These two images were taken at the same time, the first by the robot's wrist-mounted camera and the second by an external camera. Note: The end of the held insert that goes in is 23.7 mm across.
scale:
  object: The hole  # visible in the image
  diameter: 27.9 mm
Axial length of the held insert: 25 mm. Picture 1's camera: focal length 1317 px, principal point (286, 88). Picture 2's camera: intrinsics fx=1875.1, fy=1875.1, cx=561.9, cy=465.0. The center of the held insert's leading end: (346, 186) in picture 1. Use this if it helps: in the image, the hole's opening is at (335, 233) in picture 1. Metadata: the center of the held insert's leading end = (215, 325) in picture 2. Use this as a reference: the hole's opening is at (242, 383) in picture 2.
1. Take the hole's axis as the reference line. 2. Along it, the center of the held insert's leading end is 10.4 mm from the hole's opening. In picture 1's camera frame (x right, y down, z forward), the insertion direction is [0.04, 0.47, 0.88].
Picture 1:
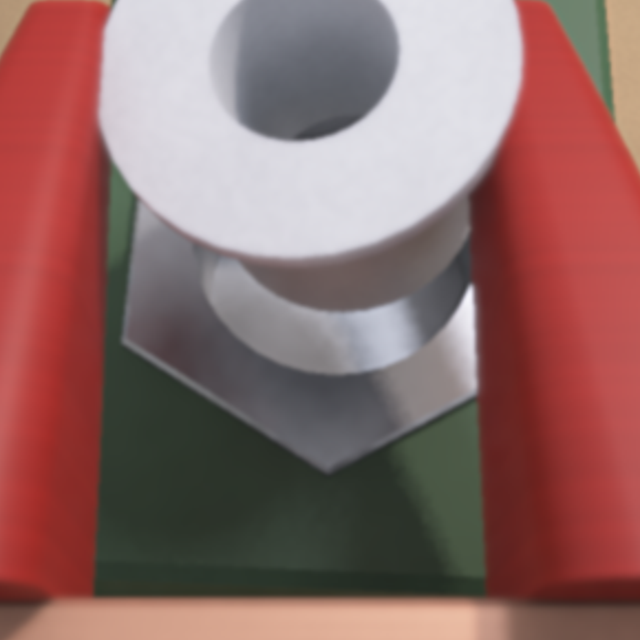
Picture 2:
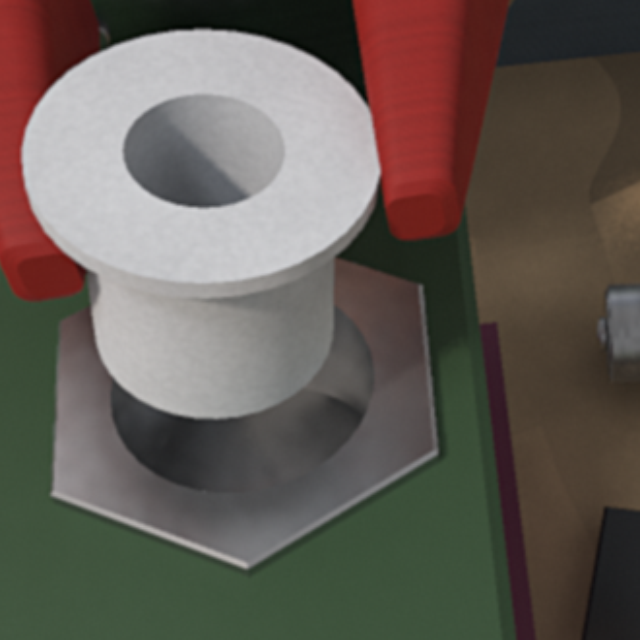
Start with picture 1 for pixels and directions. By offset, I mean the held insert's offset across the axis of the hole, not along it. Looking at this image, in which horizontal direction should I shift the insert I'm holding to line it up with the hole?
To the left.
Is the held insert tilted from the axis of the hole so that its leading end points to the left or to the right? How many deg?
7.5° right
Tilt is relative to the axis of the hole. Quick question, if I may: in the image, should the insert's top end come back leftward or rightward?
It should come back 7.5° rightward.
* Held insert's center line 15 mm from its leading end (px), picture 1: (322, 112)
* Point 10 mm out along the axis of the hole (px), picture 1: (334, 192)
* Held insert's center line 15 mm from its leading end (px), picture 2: (209, 223)
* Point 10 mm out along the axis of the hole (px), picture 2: (226, 323)
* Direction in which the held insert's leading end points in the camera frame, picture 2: [-0.11, 0.58, 0.80]
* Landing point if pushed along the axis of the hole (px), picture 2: (232, 387)
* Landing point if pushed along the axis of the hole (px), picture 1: (346, 230)
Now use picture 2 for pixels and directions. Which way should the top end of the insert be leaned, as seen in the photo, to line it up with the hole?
Left
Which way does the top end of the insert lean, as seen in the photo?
Right
